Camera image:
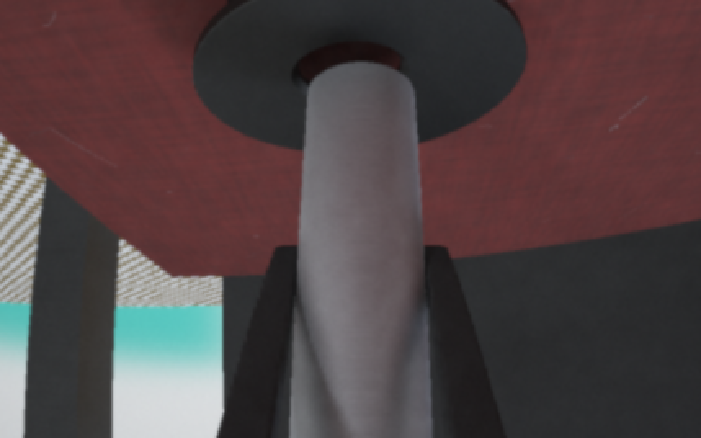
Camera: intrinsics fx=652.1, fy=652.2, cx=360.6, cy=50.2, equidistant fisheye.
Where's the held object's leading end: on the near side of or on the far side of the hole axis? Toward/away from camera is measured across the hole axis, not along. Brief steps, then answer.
Tip at [361, 97], hole at [350, 74]
Gap along the axis ≈ 10.0 mm
Pushed straight in, it lands at [358, 67]
Its miss has a component of 6.9 px to the near side
Scale that way ≈ 1.83 px/mm
Offset = 6.9 / 1.83 = 3.8 mm
So: Near side
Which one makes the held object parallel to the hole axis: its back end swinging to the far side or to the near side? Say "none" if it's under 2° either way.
Far side
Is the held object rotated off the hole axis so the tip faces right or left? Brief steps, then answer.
Tip at [361, 97]
50 mm back along its center line: [361, 263]
If it were straight, that would be at [375, 272]
The difference has a component of 13.8 px left
At about 4.17 px/mm, that's 13.8 / 4.17 = 3.3 mm
Its back end leans asin(3.3 / 50) = 4° that way, so its tip points right
So: Right
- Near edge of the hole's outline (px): [347, 45]
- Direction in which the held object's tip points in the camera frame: [0.00, -0.74, 0.67]
